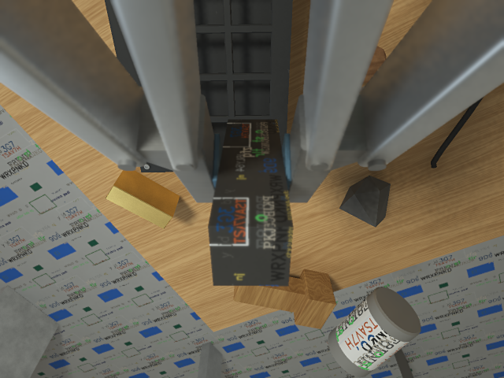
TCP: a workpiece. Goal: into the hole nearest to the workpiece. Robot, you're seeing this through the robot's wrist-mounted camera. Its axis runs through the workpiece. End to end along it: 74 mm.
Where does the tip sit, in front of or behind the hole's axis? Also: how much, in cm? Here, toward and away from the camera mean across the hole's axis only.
0.84 cm in front

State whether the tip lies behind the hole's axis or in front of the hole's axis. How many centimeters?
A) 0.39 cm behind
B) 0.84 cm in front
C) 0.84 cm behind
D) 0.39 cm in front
B

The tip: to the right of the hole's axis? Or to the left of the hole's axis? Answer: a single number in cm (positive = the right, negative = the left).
0.01

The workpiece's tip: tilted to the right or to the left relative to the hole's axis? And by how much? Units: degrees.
0.5° right
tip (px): x=252, y=141
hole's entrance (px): x=252, y=99
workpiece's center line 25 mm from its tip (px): x=252, y=168
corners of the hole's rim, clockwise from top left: x=233, y=81, x=270, y=80, x=269, y=115, x=235, y=116
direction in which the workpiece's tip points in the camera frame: [0.01, -0.54, 0.84]
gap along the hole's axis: 8.85 cm
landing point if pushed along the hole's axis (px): x=252, y=86
